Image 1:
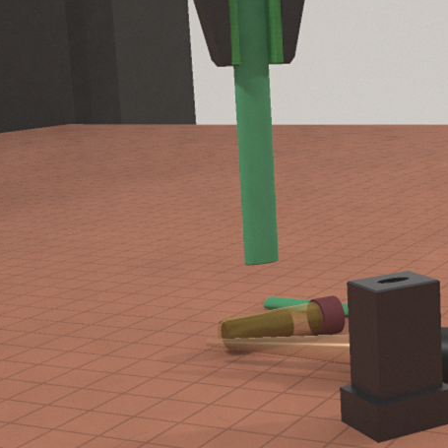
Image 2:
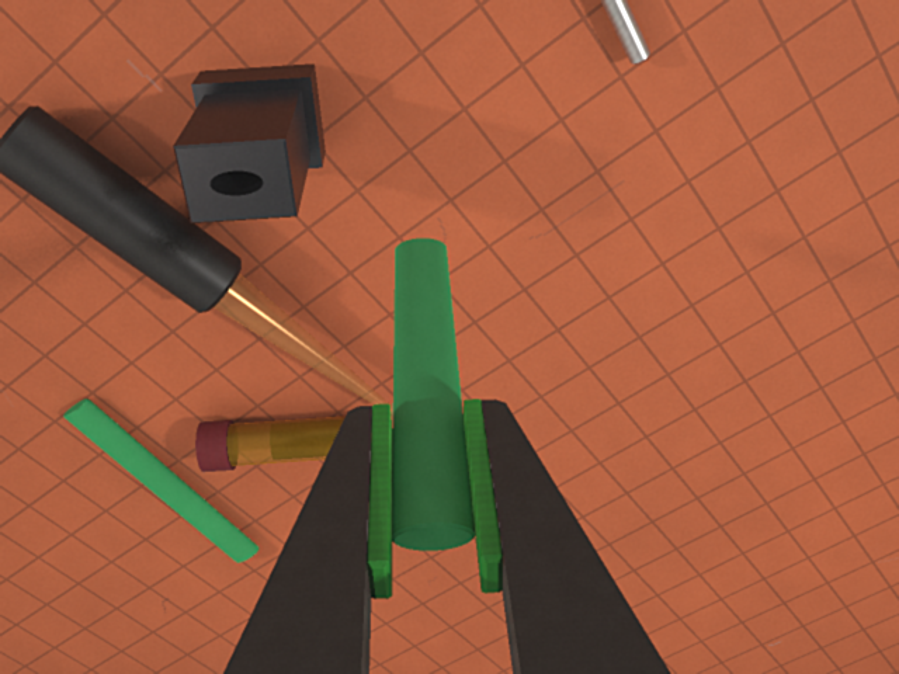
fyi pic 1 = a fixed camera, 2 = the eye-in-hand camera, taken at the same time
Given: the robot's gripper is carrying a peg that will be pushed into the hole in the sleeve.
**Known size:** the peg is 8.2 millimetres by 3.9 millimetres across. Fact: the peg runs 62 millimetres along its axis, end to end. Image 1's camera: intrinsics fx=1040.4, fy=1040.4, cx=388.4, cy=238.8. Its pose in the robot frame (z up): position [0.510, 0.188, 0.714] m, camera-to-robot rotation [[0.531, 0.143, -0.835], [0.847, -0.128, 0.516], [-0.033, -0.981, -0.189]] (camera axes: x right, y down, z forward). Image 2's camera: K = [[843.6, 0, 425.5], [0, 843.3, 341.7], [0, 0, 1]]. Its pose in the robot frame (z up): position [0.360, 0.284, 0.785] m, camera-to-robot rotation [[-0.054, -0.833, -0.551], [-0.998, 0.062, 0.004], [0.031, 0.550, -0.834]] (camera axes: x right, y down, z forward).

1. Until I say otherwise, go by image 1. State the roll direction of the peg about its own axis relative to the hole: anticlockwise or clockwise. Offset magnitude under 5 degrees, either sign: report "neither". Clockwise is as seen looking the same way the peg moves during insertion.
neither
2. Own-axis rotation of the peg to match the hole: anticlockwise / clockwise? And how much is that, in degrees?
Anticlockwise, 1 degree
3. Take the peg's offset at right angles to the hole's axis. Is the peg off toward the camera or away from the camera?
toward the camera
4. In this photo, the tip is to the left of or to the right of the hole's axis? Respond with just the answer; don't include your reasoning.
Left
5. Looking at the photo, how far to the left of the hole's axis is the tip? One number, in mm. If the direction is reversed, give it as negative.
+29.9
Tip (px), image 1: [261, 262]
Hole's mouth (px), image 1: [393, 280]
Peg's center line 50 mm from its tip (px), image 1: [249, 38]
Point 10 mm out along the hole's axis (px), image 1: [391, 238]
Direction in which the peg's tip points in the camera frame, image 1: [0.03, 0.98, 0.18]
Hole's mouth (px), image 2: [236, 183]
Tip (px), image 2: [420, 248]
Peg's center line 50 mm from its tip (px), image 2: [429, 459]
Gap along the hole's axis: 6.6 mm
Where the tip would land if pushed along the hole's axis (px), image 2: [419, 230]
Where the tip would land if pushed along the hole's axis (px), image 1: [263, 290]
